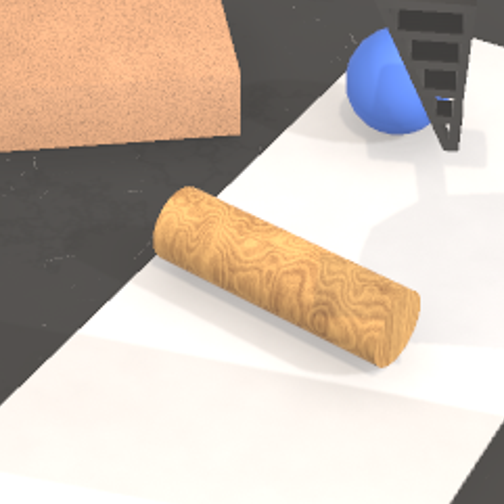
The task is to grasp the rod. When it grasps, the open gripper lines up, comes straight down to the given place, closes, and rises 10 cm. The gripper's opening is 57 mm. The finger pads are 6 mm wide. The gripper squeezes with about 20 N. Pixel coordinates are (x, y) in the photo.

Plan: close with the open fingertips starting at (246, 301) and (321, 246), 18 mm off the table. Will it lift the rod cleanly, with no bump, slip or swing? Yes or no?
Yes
